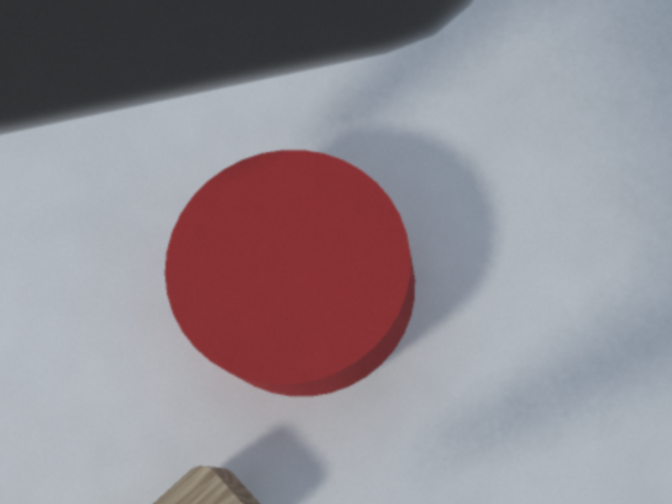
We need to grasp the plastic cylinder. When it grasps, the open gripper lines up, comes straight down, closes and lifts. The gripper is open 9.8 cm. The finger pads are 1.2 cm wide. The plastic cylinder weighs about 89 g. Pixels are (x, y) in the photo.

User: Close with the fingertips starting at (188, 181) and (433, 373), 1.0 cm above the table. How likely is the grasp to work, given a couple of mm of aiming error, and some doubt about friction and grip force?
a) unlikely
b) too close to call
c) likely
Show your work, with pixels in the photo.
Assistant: Way in: clear.
The fingers overlap it by 1.7 cm from their tips.
Width at the pads: 6.8 cm
Once gripped, the pads press on it head-on.
Weight: about 89 g
Center of mass: (297, 276), 0.3 cm horizontally from the middle of where it's gripped
The pads can hold that.
Answer: c
